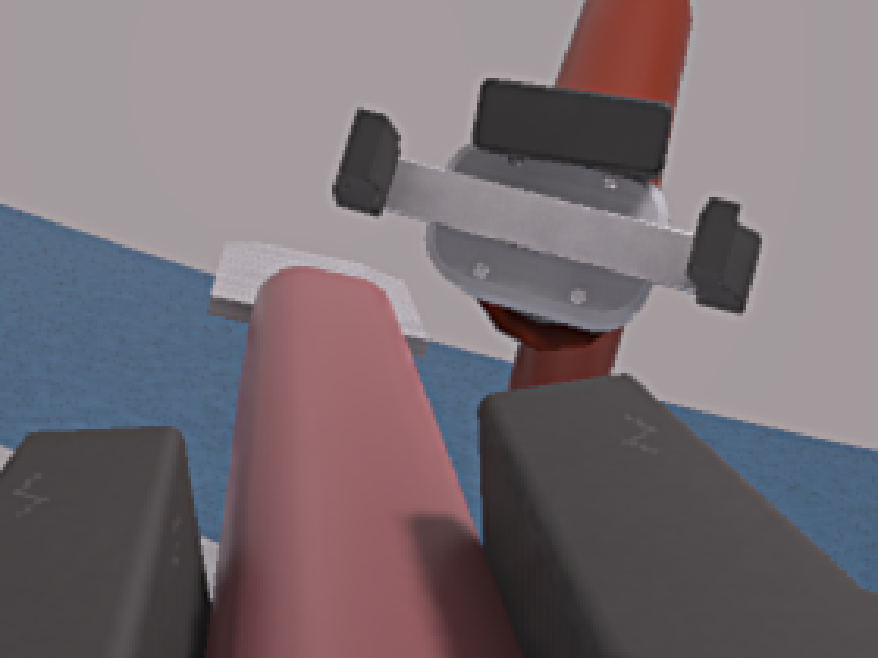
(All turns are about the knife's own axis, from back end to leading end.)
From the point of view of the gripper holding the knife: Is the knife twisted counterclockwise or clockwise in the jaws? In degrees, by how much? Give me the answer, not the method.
clockwise, 18.4°
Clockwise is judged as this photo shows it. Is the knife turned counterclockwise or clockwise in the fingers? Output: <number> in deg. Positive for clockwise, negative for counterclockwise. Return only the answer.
18.4
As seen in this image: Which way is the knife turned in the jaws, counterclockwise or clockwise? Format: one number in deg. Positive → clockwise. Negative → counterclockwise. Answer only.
18.4
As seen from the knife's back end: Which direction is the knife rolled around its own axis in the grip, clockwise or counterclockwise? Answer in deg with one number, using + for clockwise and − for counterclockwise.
18.4
